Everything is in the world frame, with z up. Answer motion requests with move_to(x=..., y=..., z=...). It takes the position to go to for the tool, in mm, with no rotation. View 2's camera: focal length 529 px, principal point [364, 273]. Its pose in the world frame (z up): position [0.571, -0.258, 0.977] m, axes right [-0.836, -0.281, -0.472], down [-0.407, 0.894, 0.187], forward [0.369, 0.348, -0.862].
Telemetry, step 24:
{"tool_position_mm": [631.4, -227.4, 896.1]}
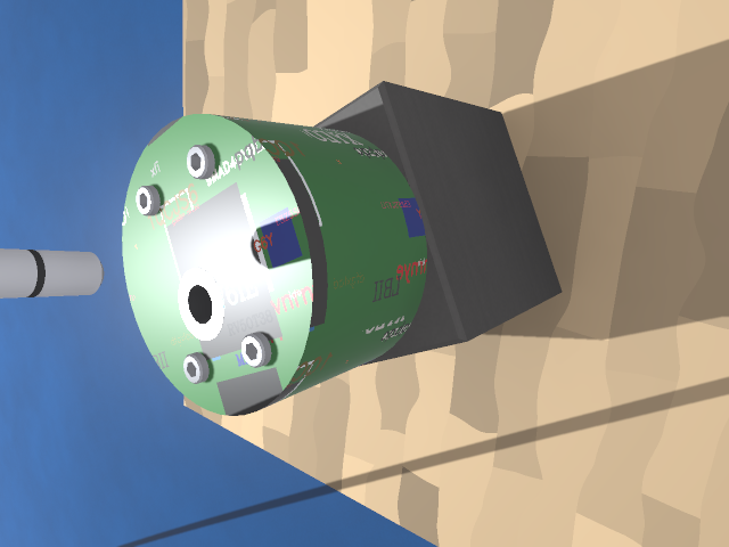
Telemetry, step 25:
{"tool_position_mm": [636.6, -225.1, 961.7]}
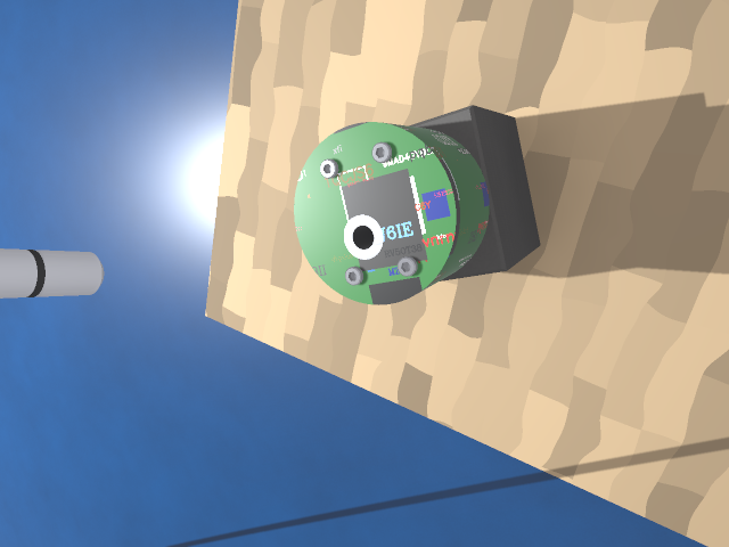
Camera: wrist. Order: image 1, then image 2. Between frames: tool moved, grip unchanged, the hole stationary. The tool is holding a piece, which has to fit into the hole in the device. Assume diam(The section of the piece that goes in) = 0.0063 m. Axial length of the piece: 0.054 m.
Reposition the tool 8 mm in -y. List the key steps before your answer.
Now at [636.6, -225.1, 961.7]
Move by [0.0, -8.0, 0.0]
x: 636.6 + 0.0 = 636.6
y: -225.1 - 8.0 = -233.1
z: 961.7 + 0.0 = 961.7
Answer: move_to(x=636.6, y=-233.1, z=961.7)

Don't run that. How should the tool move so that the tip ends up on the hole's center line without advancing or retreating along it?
move_to(x=633.7, y=-220.7, z=961.7)
